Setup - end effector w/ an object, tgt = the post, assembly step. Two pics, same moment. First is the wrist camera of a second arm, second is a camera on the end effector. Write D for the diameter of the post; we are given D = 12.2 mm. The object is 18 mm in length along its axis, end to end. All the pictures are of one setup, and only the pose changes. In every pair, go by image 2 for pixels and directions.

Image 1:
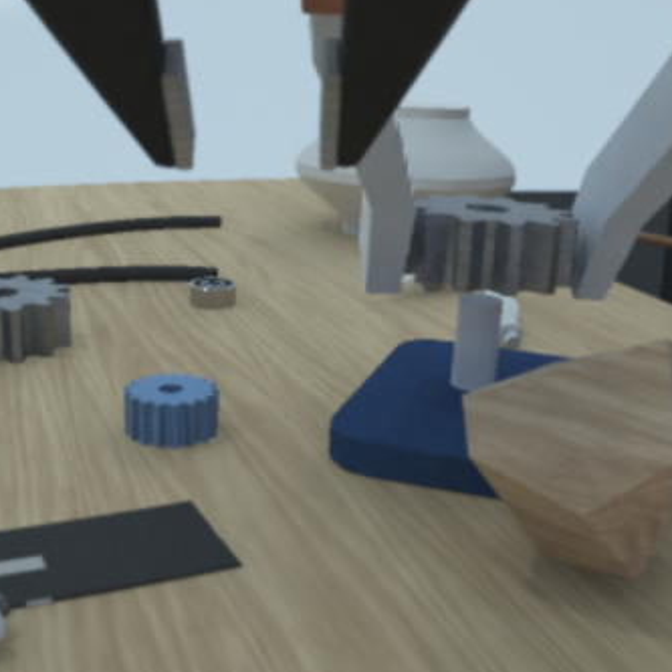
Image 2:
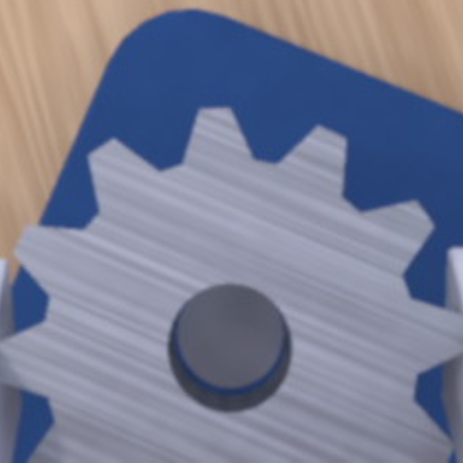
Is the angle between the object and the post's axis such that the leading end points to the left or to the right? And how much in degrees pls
1° left
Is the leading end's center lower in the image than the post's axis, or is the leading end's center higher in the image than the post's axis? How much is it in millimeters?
0.1 mm lower
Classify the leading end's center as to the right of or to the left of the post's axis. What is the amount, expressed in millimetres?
0.0 mm

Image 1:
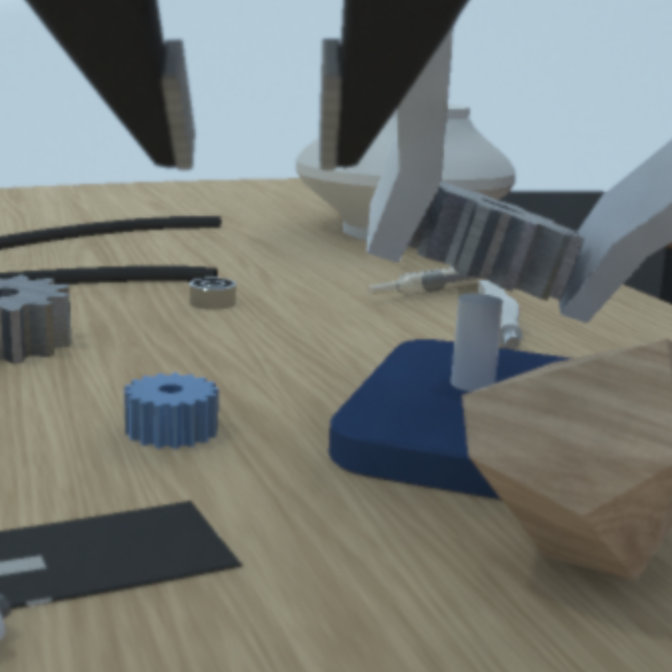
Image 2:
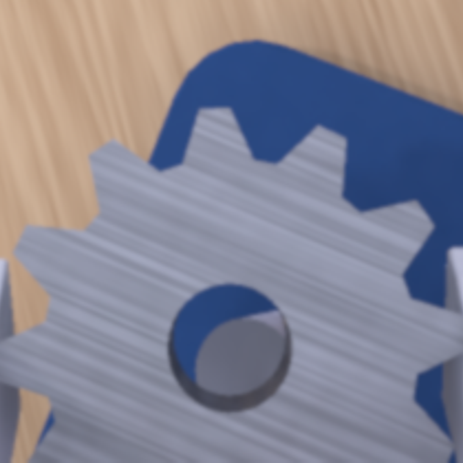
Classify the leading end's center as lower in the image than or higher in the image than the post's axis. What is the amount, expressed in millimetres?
4.2 mm higher

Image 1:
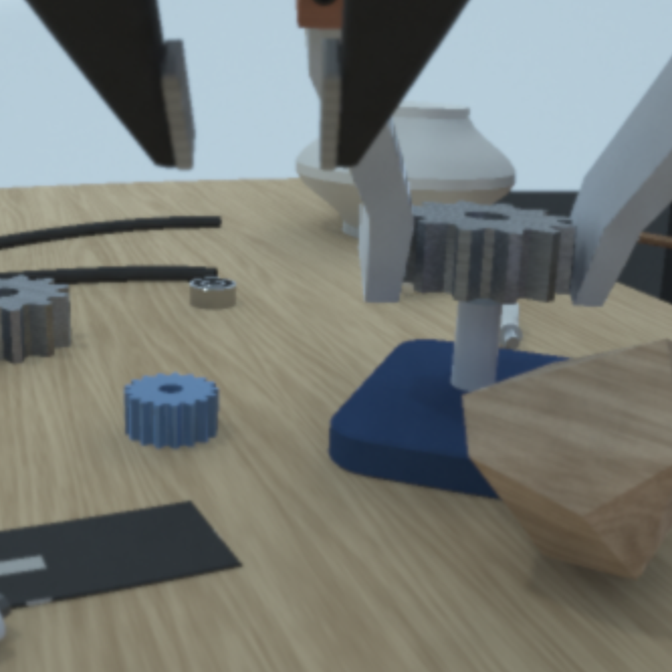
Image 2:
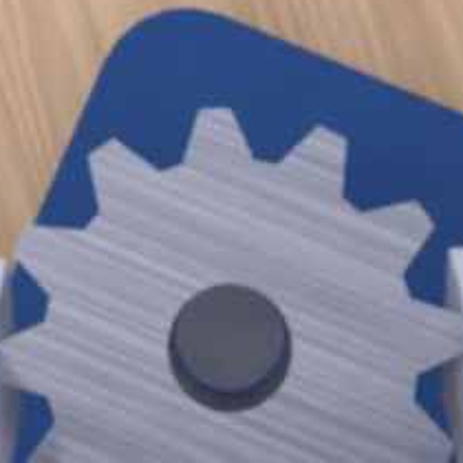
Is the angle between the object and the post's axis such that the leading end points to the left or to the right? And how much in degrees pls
0°
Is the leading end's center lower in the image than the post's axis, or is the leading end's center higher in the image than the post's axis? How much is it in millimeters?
0.0 mm
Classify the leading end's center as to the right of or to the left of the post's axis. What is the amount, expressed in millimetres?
0.0 mm

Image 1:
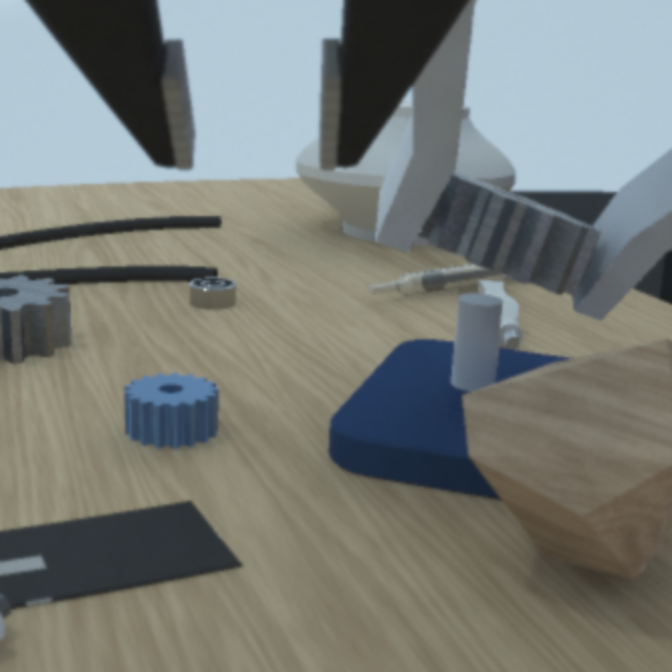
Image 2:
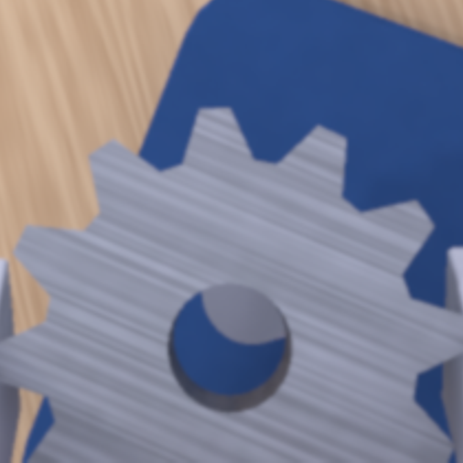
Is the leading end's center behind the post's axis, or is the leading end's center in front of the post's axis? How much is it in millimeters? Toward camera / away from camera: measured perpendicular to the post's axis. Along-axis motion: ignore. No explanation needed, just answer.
0.1 mm in front
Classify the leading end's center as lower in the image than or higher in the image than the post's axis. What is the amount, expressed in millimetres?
4.6 mm lower

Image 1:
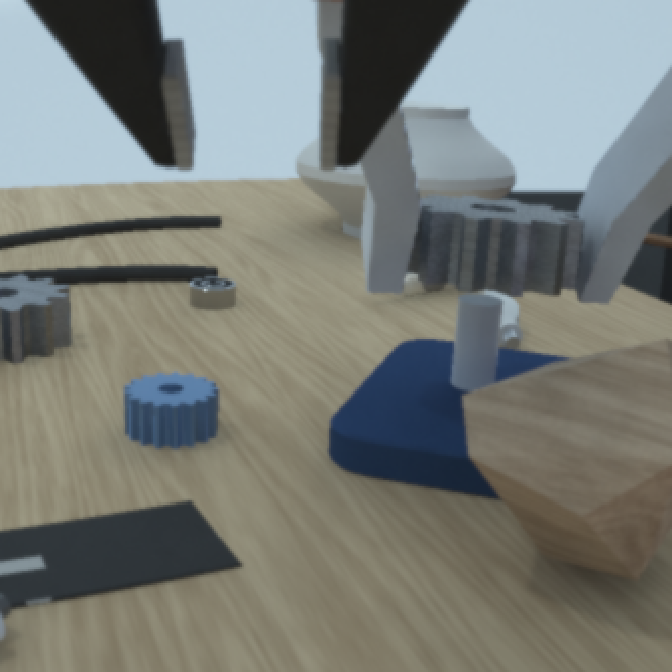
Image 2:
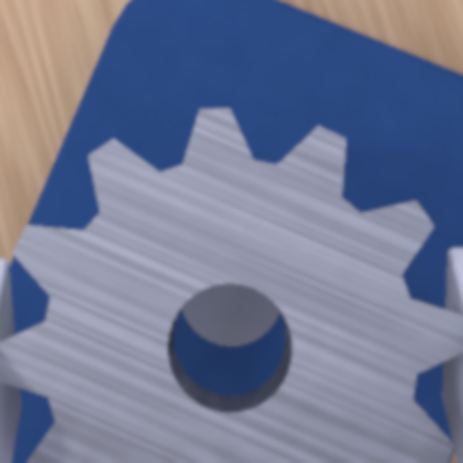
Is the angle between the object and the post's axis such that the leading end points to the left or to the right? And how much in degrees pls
2° left
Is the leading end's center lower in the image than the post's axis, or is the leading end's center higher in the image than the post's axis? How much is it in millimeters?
4.5 mm lower
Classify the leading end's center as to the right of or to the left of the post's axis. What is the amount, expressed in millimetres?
0.0 mm

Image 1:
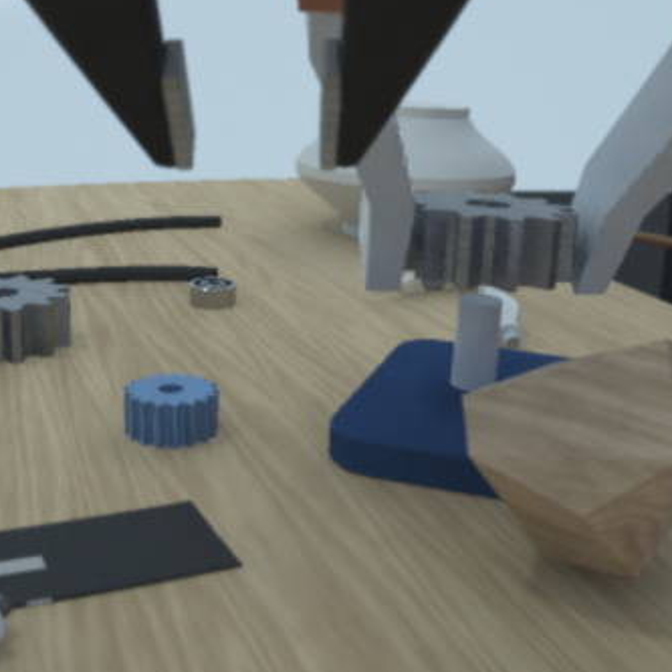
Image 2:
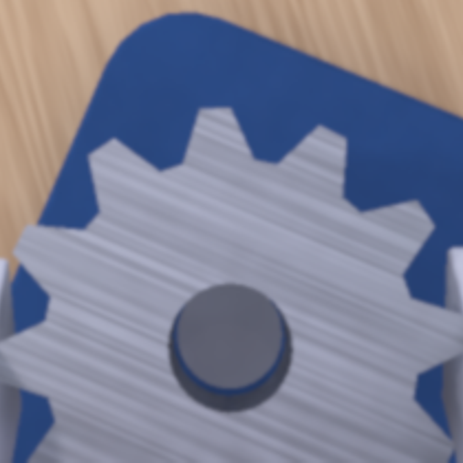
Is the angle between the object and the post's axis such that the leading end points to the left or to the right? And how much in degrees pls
0°
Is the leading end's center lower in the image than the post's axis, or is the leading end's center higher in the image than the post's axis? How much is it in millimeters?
0.1 mm higher
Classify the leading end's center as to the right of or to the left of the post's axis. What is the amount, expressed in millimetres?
0.0 mm
